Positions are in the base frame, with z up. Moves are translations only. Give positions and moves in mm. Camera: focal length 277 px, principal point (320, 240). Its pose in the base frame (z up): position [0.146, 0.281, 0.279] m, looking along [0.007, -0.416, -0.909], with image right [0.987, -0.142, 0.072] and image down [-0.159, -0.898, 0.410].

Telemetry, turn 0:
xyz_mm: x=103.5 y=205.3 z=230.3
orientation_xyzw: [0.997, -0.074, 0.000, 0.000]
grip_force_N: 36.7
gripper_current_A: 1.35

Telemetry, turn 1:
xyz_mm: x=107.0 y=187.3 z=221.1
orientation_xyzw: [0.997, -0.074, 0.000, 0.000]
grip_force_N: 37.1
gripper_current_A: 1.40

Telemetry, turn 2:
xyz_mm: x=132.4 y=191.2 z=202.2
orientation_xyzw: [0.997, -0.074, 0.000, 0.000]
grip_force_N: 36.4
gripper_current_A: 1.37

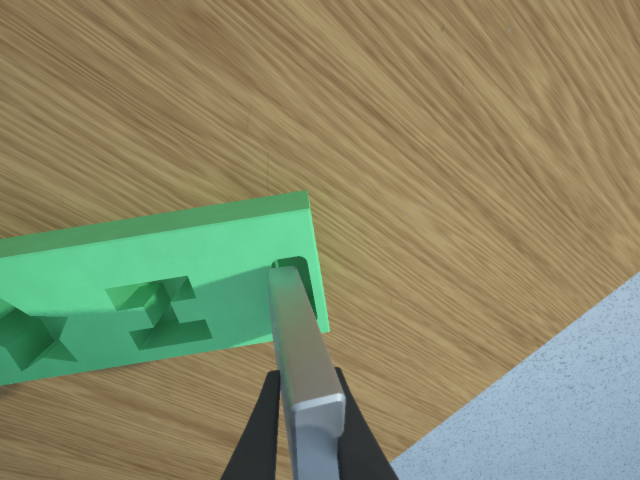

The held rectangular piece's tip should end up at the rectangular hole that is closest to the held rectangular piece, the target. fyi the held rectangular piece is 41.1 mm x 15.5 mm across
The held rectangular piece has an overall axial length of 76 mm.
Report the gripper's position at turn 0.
x=103.5 y=205.3 z=230.3
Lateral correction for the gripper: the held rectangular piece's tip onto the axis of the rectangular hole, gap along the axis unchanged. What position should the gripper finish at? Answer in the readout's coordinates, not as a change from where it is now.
x=139.0 y=192.2 z=202.2
